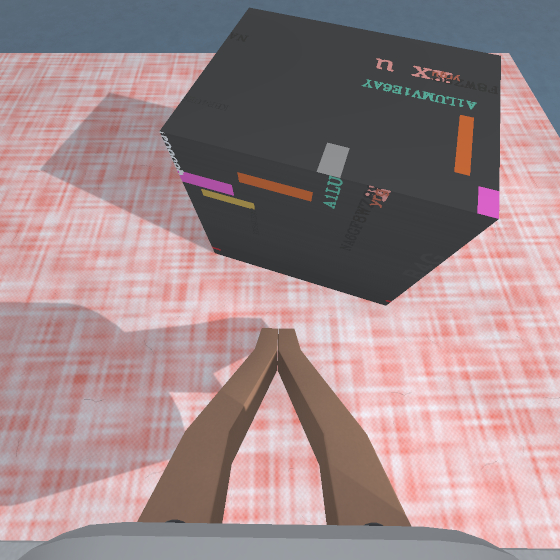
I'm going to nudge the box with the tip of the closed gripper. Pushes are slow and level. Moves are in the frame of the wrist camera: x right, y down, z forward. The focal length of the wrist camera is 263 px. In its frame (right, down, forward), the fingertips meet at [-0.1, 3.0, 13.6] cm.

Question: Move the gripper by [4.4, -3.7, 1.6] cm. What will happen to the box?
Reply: It slides, and turns counterclockwise by about 15° (seen from above).
